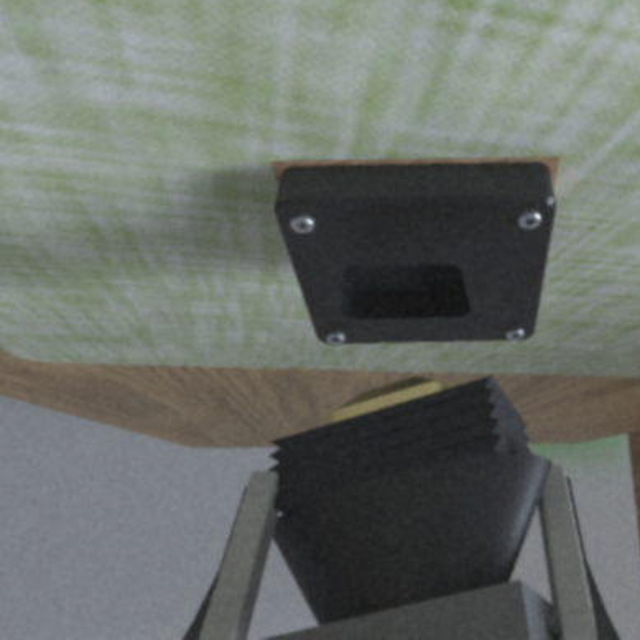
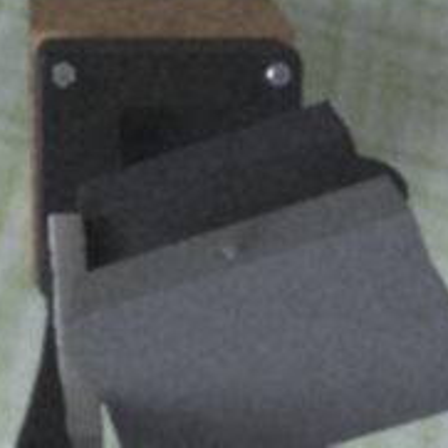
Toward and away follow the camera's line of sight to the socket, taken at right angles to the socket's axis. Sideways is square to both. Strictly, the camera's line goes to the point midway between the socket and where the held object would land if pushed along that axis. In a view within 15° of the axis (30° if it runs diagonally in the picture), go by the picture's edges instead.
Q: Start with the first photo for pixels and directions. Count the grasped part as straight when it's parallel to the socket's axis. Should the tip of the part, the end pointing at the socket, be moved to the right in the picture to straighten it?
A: Yes

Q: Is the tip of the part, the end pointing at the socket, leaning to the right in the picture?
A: No

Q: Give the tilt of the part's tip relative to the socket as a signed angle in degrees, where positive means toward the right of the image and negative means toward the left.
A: -5°

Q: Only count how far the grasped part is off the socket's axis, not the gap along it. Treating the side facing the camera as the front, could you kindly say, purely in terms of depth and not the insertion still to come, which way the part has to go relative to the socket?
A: Toward the front

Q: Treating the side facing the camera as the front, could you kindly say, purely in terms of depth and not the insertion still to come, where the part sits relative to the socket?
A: Behind it

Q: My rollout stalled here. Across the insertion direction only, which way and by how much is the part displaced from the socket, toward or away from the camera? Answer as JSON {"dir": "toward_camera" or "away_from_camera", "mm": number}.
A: {"dir": "away_from_camera", "mm": 3.7}

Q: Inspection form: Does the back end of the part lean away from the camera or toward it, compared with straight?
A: The back end leans 4° toward the camera.

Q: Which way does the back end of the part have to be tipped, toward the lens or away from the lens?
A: Away from the lens

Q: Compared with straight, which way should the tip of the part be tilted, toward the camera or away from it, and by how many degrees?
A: Toward the camera, 4°

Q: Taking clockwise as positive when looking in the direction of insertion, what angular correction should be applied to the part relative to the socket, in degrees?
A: 21°

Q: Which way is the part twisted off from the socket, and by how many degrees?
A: Counterclockwise, 21°

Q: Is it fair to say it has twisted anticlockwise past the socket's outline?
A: Yes
